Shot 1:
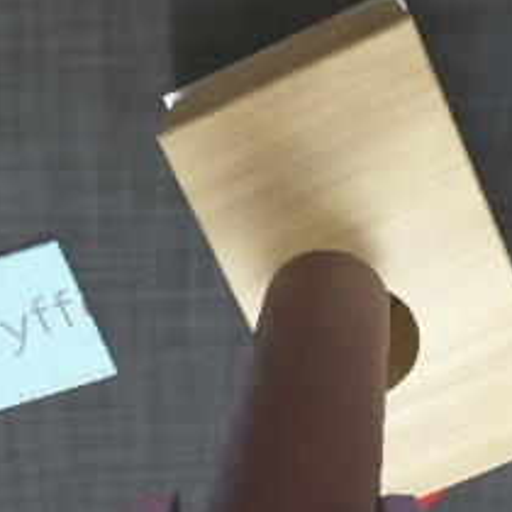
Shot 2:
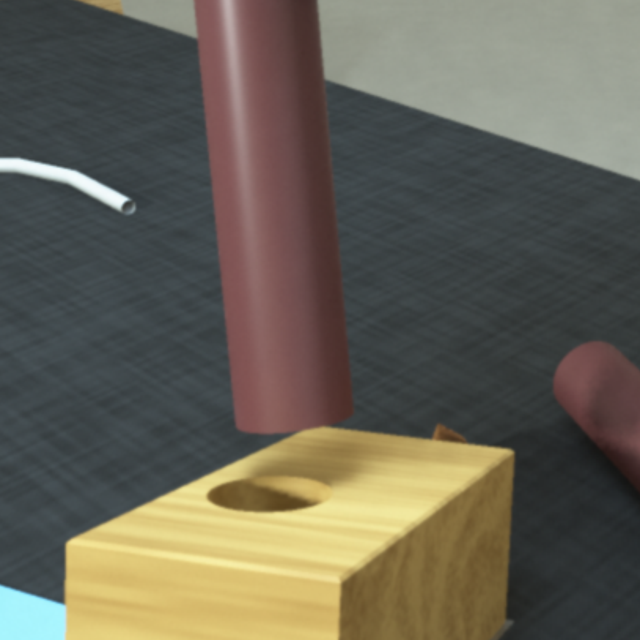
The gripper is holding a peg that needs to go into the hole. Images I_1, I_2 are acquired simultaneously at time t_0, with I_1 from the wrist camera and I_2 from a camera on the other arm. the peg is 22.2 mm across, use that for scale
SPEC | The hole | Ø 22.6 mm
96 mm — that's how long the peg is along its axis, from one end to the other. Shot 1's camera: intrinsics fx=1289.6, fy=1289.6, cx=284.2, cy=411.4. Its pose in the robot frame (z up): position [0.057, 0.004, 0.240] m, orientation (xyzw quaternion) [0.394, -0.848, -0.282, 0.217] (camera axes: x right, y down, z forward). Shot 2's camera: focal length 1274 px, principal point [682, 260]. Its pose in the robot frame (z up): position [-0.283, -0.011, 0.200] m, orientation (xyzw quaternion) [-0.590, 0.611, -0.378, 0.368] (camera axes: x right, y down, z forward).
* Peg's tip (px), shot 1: [326, 309]
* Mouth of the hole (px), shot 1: [359, 342]
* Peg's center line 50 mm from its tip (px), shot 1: [304, 445]
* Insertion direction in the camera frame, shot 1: [0.00, -0.38, 0.92]
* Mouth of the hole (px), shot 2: [270, 493]
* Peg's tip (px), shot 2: [295, 418]
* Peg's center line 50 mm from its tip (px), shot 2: [271, 162]
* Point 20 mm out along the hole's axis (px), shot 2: [274, 388]
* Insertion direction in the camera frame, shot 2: [-0.07, 0.99, 0.11]
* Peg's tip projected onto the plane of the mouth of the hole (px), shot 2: [293, 476]
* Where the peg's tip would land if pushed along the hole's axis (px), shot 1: [324, 290]

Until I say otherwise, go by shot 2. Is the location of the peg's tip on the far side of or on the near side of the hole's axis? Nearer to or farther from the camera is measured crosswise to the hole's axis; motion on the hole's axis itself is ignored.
Far side

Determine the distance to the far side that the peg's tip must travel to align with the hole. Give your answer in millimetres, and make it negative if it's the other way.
-11

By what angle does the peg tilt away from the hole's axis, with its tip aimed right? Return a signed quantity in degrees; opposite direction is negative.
7

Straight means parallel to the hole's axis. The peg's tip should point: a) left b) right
a

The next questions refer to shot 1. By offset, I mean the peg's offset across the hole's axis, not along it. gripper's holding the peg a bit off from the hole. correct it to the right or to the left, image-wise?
to the right

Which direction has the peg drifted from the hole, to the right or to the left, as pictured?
It has drifted to the left.

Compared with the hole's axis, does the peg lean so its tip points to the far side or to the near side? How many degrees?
Near side, 4°
